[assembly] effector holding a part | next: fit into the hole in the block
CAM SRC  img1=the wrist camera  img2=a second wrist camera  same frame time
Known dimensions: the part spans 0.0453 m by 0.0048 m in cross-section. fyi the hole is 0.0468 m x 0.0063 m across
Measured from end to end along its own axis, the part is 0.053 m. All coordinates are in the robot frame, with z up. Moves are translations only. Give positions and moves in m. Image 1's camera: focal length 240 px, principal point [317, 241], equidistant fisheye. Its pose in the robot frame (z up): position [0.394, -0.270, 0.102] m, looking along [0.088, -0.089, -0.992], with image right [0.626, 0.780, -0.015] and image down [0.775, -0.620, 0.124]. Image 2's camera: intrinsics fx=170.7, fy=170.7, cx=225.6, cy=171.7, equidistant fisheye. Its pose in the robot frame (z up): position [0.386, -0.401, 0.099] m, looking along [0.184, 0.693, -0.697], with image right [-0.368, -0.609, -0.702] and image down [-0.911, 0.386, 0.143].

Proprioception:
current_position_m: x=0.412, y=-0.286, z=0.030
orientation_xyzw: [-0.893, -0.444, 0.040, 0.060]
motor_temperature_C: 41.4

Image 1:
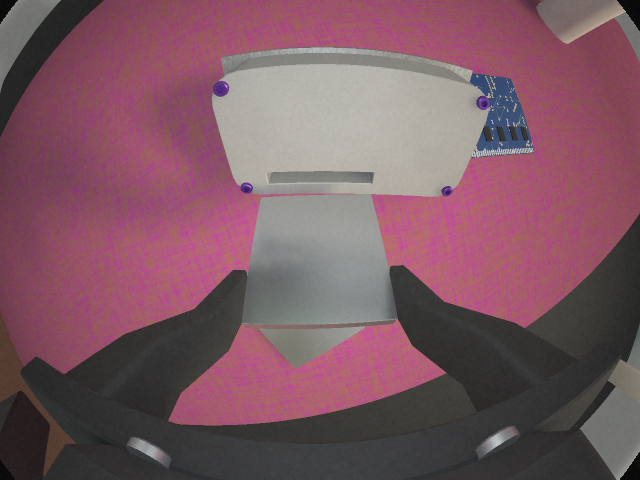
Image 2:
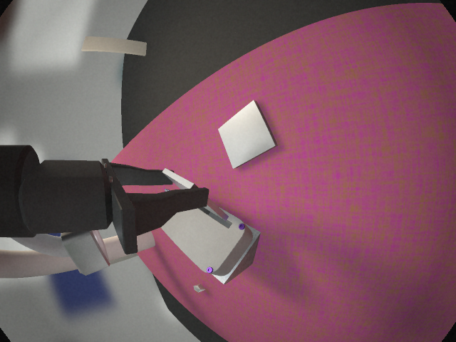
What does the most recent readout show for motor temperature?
41.4 C
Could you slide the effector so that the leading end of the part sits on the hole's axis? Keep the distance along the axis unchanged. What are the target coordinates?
x=0.412, y=-0.284, z=0.032
